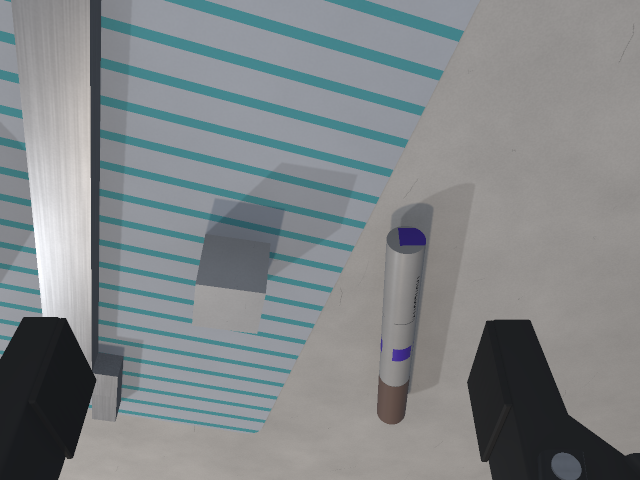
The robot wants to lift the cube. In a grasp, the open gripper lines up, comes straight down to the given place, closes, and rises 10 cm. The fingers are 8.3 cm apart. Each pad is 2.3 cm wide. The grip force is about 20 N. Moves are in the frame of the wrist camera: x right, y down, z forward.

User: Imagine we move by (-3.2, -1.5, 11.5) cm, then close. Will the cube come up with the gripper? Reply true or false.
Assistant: true

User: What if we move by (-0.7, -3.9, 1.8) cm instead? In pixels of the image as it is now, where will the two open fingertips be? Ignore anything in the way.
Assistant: (82, 174) and (426, 175)

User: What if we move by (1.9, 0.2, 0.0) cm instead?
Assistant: (171, 360) and (564, 363)
